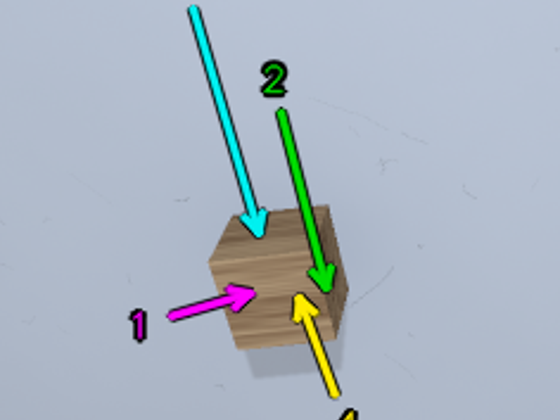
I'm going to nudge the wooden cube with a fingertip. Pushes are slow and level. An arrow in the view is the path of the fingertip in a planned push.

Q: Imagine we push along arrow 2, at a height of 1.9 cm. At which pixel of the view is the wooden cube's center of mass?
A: (283, 276)

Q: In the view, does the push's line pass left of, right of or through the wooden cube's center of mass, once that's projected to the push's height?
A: Right of it

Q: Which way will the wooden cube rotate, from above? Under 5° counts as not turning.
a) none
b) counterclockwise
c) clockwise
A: c
